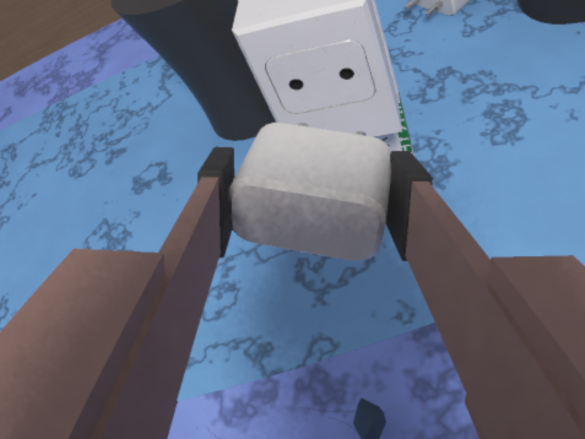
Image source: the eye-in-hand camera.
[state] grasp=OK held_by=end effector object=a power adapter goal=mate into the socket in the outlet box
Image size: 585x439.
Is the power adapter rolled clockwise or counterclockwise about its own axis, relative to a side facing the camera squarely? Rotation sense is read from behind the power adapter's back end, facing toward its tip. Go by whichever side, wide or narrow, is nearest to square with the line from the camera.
counterclockwise

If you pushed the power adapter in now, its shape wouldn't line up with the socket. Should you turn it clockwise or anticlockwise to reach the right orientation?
Turn it anticlockwise.

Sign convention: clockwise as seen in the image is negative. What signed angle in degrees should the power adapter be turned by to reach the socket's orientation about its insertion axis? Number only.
19

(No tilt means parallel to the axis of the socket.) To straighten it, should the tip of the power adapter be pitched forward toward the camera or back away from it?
The tip should be pitched forward toward the camera.

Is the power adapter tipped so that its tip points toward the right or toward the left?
Its tip points toward the right.

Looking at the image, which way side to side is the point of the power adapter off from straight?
Right

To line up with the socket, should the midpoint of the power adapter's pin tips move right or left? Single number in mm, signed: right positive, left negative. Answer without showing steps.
-3.8

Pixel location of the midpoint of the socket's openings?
(321, 79)

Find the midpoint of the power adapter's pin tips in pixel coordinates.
(331, 131)

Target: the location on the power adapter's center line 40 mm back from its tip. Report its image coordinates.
(309, 202)

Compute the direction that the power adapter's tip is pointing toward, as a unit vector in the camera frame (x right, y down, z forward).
[0.19, -0.55, 0.81]

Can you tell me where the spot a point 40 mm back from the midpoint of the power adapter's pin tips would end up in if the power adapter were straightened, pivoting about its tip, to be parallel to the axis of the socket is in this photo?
(331, 232)

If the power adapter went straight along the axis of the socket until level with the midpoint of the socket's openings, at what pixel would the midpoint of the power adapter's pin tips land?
(331, 79)
